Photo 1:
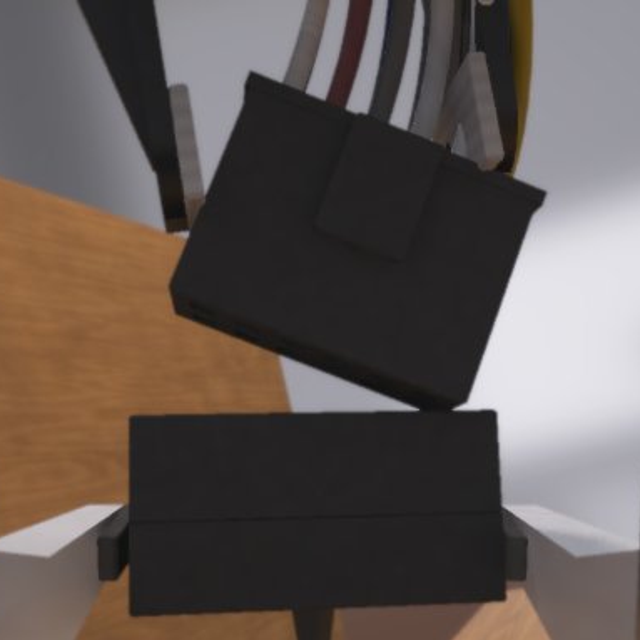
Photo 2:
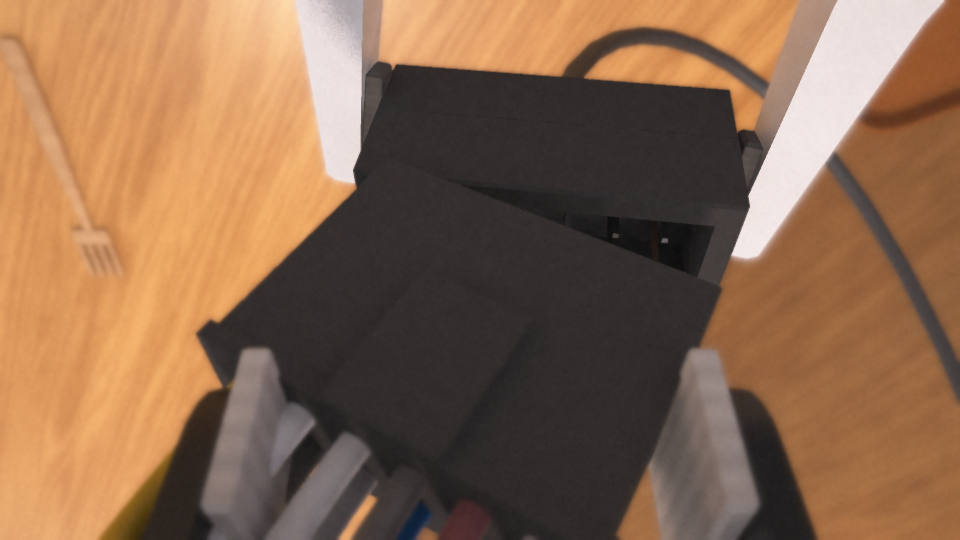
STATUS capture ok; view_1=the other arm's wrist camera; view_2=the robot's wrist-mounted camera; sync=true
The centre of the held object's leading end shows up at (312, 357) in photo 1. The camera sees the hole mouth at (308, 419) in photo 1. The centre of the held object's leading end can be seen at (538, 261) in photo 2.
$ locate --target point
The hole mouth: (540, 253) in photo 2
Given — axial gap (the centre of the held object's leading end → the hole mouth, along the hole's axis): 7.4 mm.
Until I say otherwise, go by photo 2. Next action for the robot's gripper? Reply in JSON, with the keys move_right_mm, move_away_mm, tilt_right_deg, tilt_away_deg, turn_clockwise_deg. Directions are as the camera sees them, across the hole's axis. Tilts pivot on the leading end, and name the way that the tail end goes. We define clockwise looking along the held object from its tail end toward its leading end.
{"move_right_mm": 0.1, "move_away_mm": 6.5, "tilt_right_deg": 22, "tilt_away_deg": -1, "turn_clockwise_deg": 0}

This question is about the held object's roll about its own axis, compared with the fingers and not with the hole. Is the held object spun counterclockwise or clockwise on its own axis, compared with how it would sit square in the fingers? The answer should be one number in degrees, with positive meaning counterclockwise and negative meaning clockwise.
0

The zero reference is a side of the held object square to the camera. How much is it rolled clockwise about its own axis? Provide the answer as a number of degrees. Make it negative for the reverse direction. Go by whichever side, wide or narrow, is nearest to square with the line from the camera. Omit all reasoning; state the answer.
-20

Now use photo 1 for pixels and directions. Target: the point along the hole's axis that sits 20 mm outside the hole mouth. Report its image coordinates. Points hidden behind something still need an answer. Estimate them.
(304, 275)

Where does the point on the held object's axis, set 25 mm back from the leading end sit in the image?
(377, 185)

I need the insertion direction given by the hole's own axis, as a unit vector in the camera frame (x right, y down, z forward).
[0.03, 0.99, -0.11]

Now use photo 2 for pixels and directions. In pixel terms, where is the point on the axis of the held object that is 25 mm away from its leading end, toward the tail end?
(415, 435)

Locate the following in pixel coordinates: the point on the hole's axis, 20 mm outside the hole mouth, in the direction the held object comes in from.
(525, 387)

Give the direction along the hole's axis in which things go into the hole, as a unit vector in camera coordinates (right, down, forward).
[0.14, -0.74, 0.66]

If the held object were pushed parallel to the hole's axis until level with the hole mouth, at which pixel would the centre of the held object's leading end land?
(543, 216)

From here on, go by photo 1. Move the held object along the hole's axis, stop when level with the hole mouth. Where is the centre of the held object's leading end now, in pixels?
(313, 414)

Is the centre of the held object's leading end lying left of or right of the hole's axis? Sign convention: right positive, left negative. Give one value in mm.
1

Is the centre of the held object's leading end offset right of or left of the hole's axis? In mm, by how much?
Right, 1 mm

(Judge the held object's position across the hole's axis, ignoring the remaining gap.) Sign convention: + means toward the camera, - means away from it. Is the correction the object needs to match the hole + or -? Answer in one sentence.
The correction is -.

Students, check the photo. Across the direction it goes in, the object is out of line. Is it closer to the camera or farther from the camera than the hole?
Closer
